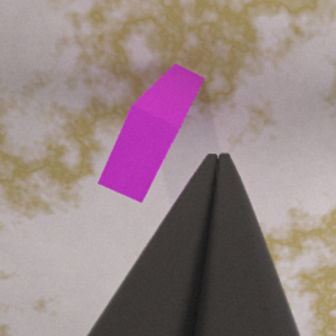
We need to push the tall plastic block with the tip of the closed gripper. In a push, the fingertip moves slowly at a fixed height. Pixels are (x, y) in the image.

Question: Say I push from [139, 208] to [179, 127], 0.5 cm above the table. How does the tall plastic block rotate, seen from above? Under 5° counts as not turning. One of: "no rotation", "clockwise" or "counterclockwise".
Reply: counterclockwise

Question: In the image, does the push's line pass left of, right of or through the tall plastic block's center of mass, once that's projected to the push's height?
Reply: Right of it

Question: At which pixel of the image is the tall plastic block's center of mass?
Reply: [161, 120]

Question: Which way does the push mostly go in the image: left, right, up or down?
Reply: up
